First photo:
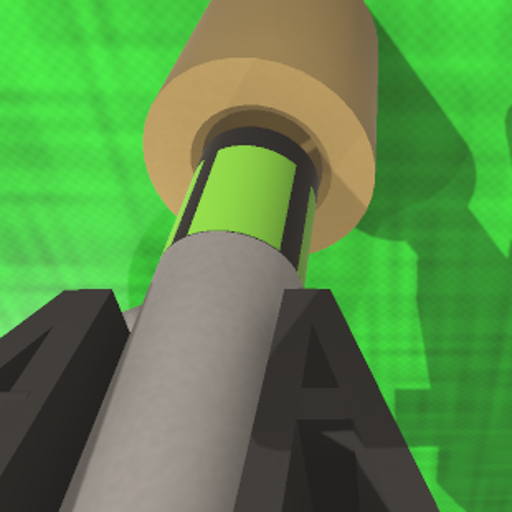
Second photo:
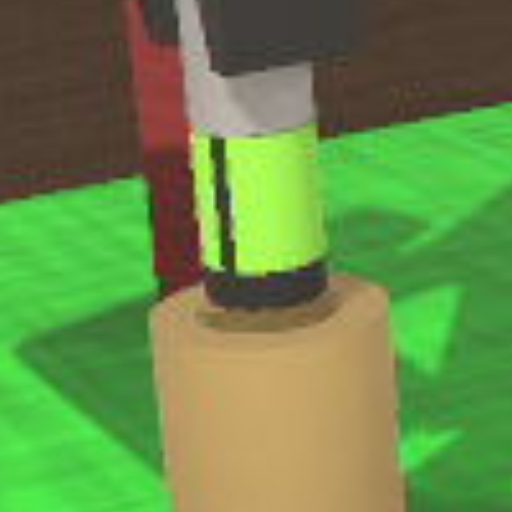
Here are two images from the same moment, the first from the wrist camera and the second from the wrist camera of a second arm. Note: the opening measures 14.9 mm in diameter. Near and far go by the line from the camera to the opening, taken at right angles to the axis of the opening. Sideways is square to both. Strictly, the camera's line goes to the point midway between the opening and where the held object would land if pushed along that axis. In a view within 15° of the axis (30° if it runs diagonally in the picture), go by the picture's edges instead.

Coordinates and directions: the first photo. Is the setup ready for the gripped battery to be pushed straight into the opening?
Yes. It's lined up and straight, so slide it straight in.
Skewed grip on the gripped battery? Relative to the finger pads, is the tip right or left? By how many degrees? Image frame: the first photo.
0 deg
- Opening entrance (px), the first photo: [262, 170]
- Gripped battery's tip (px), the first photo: [260, 178]
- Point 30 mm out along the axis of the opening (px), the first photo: [217, 342]
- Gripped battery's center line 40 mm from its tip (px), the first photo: [188, 450]
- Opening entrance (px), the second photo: [268, 309]
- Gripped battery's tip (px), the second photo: [267, 292]
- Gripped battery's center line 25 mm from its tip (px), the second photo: [248, 81]
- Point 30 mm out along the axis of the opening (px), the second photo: [245, 54]
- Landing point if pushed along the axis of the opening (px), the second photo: [268, 309]
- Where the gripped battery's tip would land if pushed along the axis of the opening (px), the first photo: [262, 170]
